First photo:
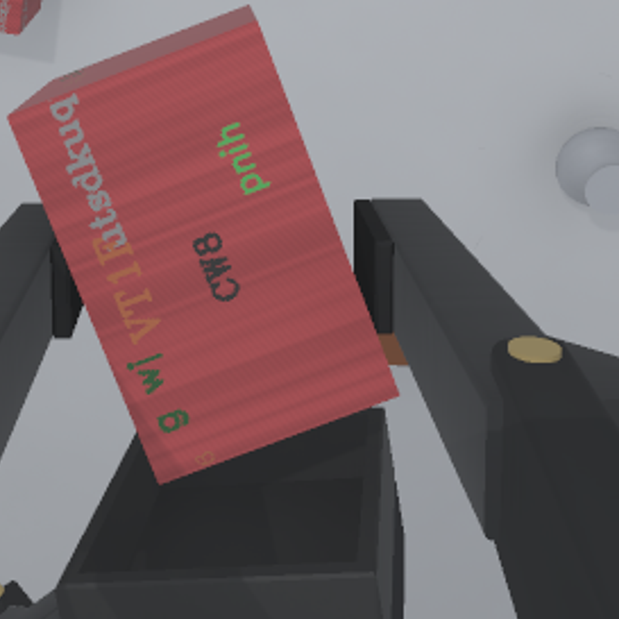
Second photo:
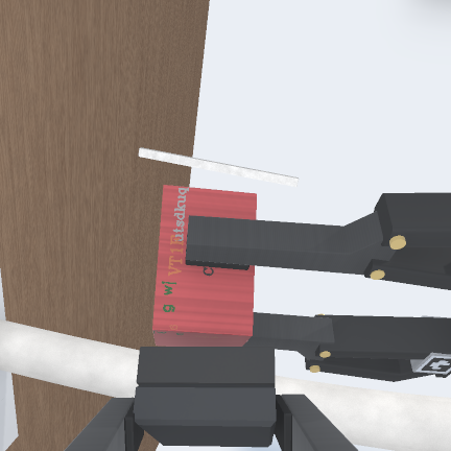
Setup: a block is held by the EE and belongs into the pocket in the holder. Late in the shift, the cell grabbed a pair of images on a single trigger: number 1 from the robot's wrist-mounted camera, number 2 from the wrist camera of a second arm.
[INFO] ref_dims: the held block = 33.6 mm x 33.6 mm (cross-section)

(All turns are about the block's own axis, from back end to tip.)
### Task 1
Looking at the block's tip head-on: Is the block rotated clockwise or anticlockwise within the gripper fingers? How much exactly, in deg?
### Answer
0°
